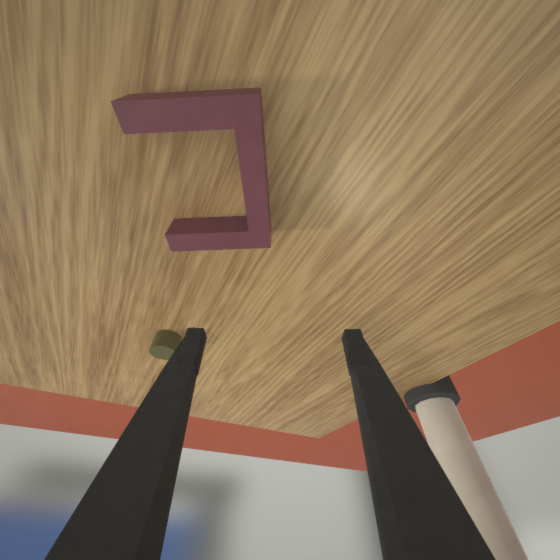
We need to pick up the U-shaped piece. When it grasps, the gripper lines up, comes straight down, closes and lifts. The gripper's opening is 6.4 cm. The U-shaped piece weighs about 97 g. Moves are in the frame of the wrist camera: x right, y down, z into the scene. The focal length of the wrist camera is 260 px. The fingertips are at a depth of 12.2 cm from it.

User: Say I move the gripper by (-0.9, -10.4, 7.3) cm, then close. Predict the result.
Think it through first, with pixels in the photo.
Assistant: Open fingertips: (221, 173) and (307, 174)
Their height above the table: 0.9 cm
Way in: clear.
The fingers overlap it by 1.7 cm from their tips.
Width at the pads: 1.6 cm
Once gripped, the pads press on it head-on.
Weight: about 97 g
Center of mass: (223, 180), 2.3 cm horizontally from the middle of where it's gripped
The pads can hold that.
Answer: It's held firmly, and lifts cleanly.

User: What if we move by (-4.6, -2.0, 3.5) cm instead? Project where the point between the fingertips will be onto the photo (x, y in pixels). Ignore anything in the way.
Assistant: (199, 288)

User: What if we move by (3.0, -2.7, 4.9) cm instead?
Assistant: (322, 277)
